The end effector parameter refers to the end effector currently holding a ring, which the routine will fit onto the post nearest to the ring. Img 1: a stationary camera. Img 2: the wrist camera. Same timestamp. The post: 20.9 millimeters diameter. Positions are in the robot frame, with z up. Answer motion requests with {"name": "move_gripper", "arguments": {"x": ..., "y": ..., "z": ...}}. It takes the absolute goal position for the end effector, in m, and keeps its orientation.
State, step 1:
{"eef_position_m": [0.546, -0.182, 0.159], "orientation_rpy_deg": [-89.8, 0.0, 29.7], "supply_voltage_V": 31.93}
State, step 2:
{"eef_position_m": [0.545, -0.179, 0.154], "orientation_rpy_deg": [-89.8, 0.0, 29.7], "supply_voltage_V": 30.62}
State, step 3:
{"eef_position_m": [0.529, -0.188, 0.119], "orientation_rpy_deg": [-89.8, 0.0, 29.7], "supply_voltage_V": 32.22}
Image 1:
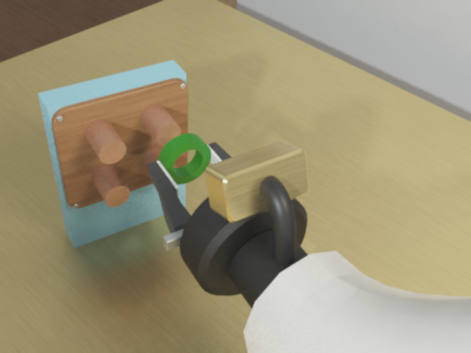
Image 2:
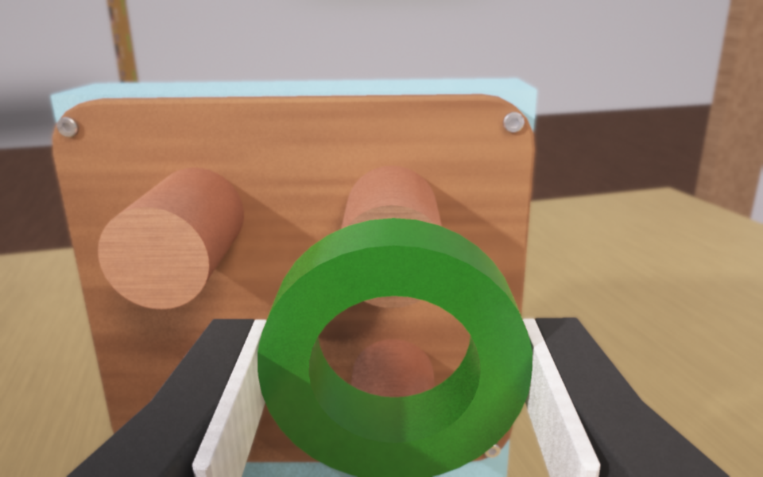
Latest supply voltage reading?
32.22 V
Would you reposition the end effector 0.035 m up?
{"name": "move_gripper", "arguments": {"x": 0.529, "y": -0.188, "z": 0.154}}
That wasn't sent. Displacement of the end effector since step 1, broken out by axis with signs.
[-0.017, -0.006, -0.040]
